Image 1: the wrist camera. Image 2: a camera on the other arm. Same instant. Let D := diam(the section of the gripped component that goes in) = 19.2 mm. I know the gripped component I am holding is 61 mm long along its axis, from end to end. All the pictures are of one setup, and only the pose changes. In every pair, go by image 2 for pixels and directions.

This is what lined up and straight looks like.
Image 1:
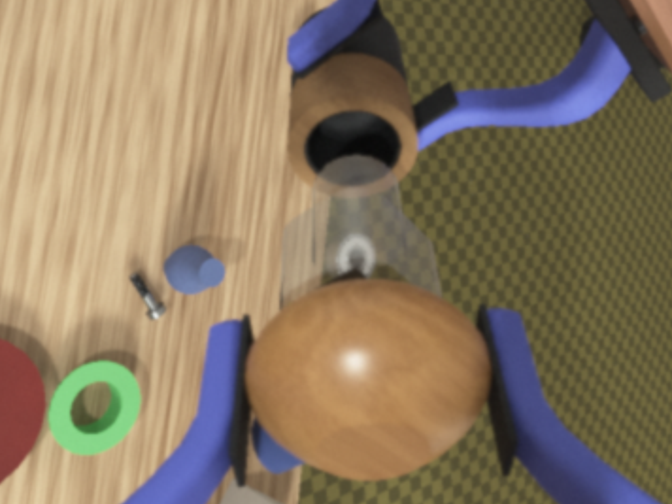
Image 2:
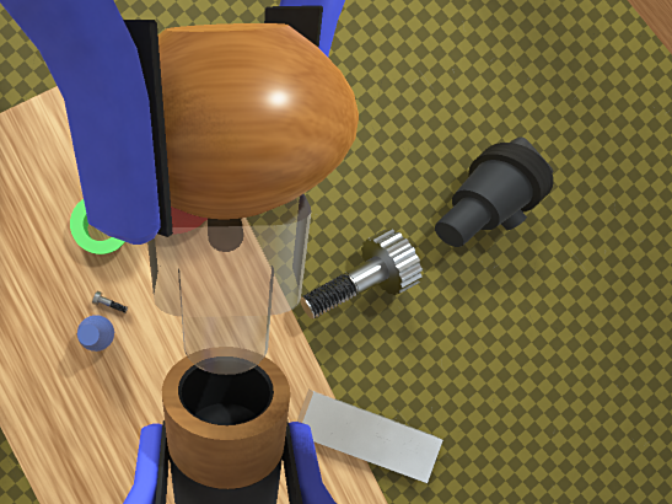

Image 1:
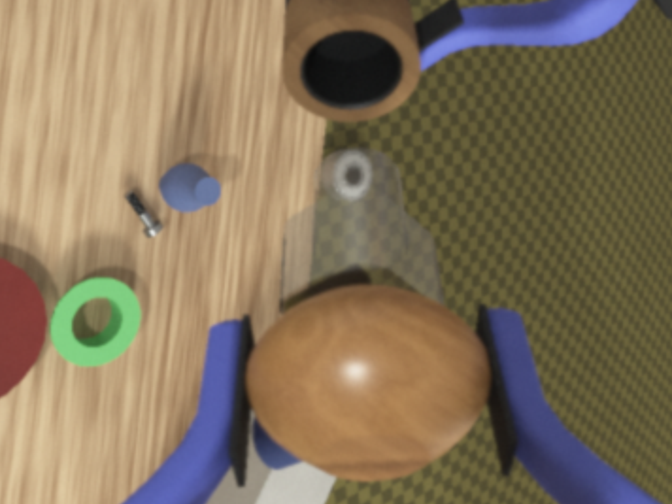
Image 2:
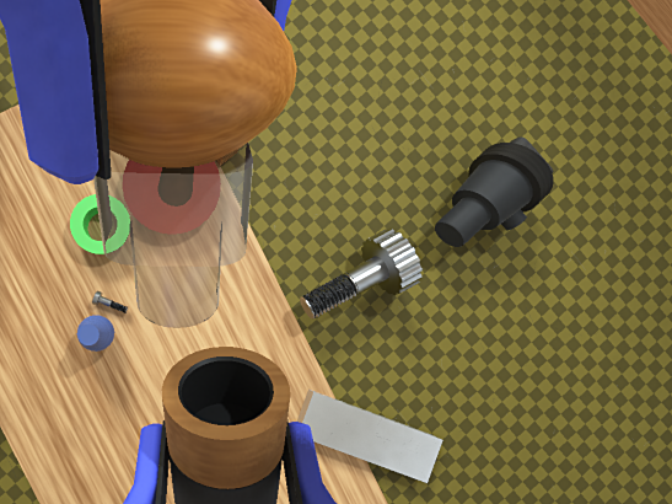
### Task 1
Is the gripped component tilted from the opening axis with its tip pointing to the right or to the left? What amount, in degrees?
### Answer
2.4° left

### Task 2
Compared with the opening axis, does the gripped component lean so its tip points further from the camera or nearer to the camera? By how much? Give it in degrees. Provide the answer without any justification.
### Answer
1.4° further
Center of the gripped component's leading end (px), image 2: (178, 303)
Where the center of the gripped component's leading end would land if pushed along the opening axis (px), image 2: (182, 365)

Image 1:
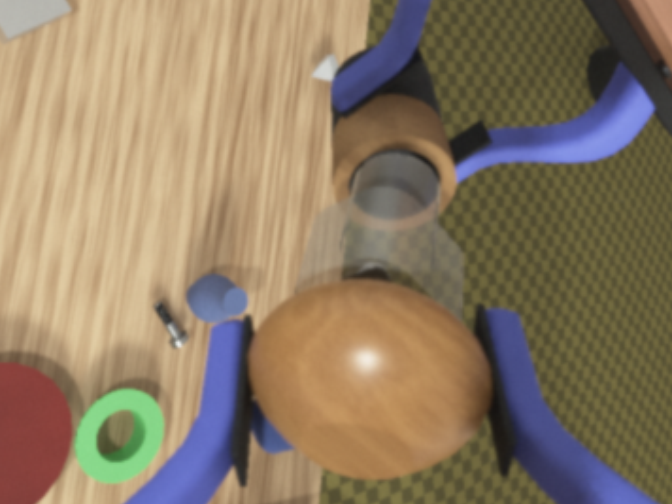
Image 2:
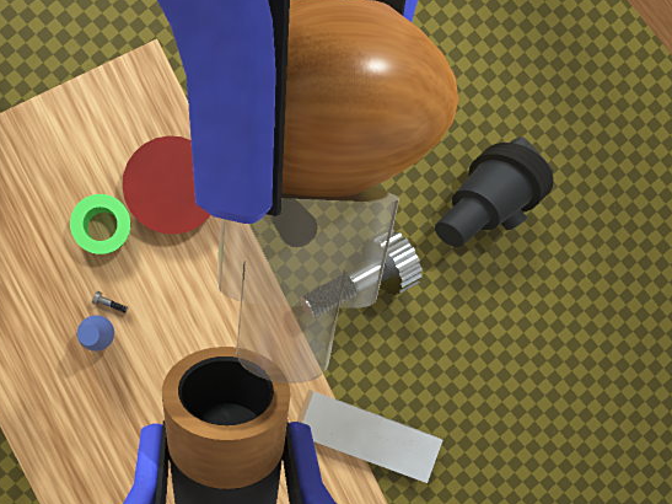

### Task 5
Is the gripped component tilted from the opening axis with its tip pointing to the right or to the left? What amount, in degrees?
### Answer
2.7° left

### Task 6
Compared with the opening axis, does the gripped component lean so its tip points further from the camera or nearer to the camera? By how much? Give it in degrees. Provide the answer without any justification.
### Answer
11.5° nearer
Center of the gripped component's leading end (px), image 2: (281, 358)
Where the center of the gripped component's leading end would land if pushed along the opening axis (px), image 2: (276, 410)
